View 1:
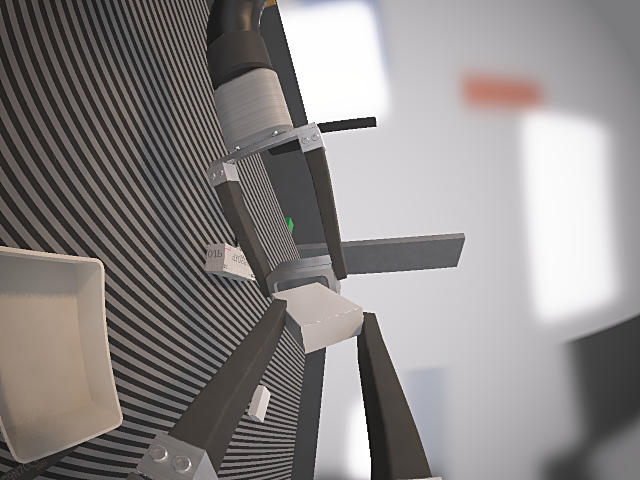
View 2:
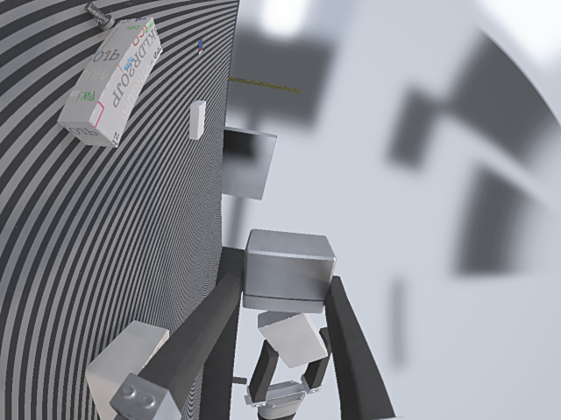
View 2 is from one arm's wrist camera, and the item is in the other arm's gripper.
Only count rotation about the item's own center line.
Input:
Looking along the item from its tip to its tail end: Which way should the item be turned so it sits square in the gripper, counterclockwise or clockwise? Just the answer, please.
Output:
Counterclockwise
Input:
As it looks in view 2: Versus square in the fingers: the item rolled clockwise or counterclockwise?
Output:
Clockwise
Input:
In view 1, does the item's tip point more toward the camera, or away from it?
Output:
Away
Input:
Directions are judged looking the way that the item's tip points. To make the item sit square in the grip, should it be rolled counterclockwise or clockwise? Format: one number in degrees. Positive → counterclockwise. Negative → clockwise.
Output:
-17
